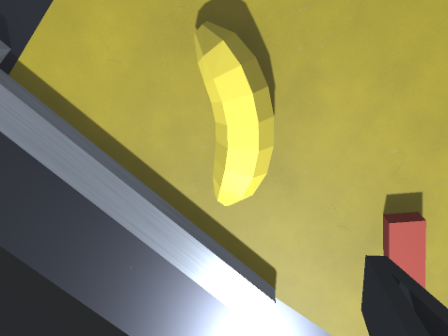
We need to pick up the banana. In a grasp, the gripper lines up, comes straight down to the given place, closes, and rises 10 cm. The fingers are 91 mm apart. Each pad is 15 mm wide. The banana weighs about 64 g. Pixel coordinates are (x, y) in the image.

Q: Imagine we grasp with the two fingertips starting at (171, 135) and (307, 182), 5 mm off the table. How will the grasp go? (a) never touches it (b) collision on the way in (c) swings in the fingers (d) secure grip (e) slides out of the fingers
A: d
